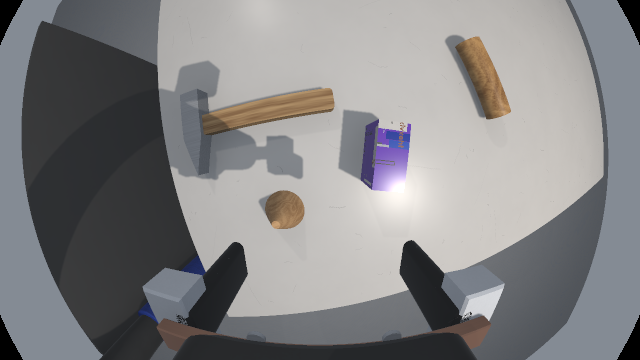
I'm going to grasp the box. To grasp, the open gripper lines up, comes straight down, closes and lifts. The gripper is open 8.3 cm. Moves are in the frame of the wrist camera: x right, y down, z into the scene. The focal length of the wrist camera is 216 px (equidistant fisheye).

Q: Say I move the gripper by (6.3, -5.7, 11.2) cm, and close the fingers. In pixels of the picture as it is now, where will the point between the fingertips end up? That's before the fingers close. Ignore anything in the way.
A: (382, 166)

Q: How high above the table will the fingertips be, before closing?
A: 2.8 cm

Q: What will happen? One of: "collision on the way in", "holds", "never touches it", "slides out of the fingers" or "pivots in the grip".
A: holds
